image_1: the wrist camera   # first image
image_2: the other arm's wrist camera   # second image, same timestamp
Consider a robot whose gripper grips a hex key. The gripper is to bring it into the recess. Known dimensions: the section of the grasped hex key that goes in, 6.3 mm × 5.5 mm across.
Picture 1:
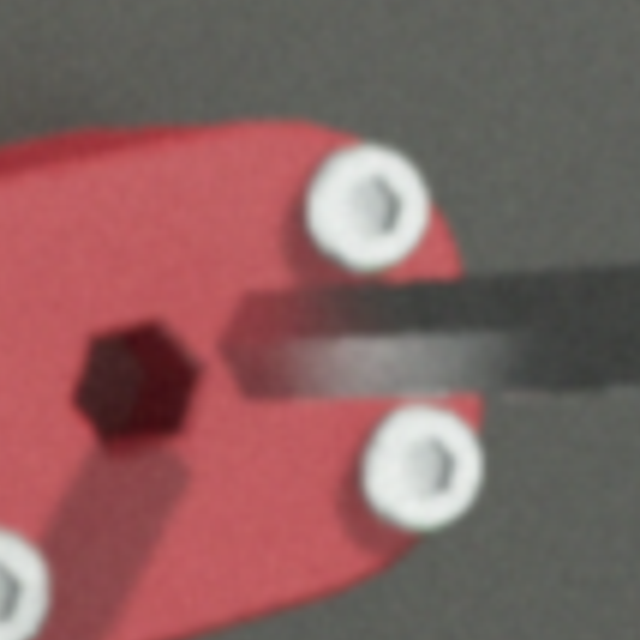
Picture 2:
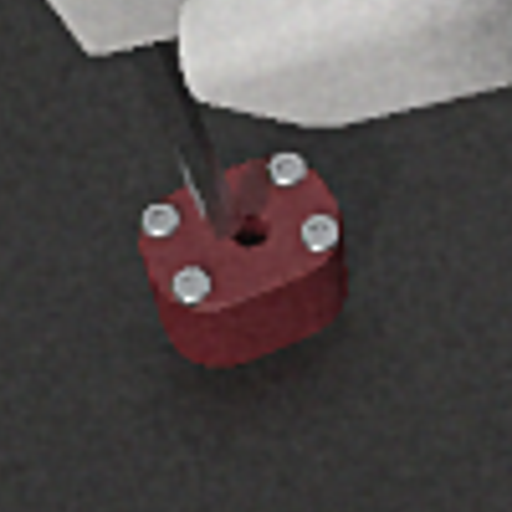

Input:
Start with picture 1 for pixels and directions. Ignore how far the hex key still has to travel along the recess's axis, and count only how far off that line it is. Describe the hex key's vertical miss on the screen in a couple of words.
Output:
Too far up
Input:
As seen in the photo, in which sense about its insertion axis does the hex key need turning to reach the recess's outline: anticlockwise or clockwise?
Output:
anticlockwise
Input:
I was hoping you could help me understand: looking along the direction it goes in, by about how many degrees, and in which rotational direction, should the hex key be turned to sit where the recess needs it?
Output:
14.2° counterclockwise
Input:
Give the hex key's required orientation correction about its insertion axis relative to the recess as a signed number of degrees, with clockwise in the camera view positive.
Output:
-14.2°
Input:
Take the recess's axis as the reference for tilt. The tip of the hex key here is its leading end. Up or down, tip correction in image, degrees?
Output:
Up 3.4°
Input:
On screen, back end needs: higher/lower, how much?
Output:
Lower, 3.4°
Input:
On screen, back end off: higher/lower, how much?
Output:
Higher, 3.4°
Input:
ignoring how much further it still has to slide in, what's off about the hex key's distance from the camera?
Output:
it's too far
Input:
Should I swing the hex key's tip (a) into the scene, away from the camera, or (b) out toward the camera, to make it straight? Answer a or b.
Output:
a
